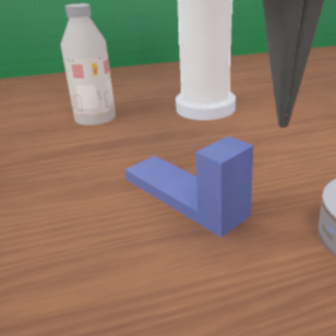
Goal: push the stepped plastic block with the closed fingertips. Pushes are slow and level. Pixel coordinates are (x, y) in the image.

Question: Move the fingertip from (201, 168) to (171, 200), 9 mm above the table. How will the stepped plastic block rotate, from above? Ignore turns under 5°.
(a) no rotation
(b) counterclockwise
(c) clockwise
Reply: b
